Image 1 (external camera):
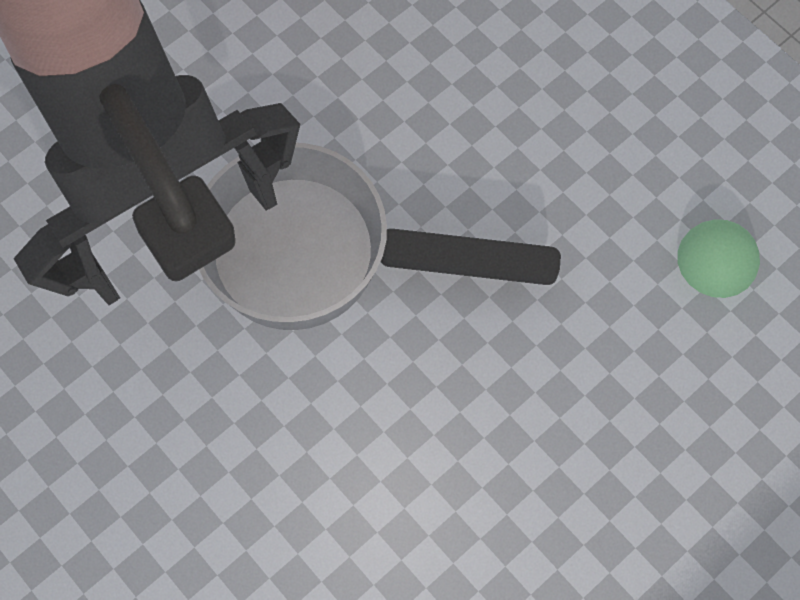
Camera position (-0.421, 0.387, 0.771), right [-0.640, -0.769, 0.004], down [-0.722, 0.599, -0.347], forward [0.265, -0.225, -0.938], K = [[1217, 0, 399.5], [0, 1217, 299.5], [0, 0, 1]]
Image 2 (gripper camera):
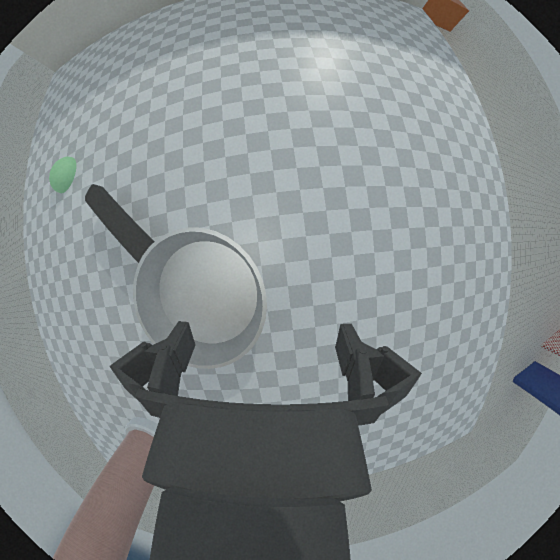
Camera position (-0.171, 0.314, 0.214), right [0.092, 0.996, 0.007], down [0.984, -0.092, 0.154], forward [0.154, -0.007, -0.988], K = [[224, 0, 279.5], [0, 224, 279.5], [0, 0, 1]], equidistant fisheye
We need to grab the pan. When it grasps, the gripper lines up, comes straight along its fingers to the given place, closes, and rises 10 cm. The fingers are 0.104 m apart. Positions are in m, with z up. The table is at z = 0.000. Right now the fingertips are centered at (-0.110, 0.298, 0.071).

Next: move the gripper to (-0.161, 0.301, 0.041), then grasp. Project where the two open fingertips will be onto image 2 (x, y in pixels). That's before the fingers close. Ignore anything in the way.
(199, 260) and (329, 260)

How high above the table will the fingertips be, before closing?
0.041 m

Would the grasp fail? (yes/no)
yes

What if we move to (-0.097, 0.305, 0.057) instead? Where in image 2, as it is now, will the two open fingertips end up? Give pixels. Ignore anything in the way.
(210, 342) and (342, 343)

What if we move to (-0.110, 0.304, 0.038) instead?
(213, 319) and (335, 319)

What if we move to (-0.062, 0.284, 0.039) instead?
(201, 368) and (313, 371)

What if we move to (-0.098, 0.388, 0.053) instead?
(315, 330) and (425, 324)

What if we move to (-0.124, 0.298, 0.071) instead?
(188, 314) and (337, 316)

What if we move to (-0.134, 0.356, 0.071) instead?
(268, 295) and (409, 294)

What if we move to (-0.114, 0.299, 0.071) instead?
(192, 328) and (338, 330)

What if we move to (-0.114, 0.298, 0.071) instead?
(191, 328) and (337, 330)
